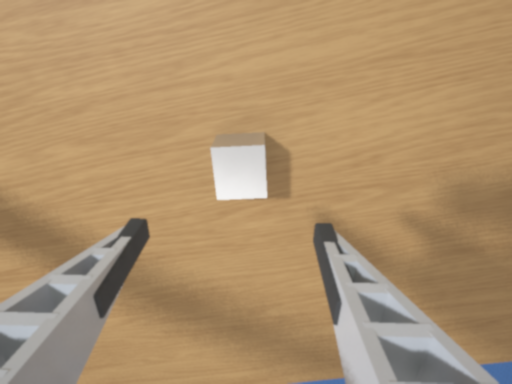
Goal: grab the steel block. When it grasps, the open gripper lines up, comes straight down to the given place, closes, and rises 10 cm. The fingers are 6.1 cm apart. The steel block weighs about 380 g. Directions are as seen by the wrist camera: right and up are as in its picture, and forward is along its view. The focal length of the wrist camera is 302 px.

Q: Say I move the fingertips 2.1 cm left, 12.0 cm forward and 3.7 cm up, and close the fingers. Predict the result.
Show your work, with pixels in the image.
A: Open fingertips: (176, 161) and (255, 163)
Their height above the table: 1.4 cm
Way in: a finger hits the steel block at (256, 177).
Answer: A finger hits the steel block on the way in.

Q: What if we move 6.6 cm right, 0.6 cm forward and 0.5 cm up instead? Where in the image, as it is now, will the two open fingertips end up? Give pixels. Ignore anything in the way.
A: (323, 214) and (480, 218)

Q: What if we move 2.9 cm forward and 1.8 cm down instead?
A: (171, 258) and (301, 261)

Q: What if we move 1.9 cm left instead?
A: (97, 227) and (261, 232)

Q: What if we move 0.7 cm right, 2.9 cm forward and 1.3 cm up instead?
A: (185, 191) and (315, 195)
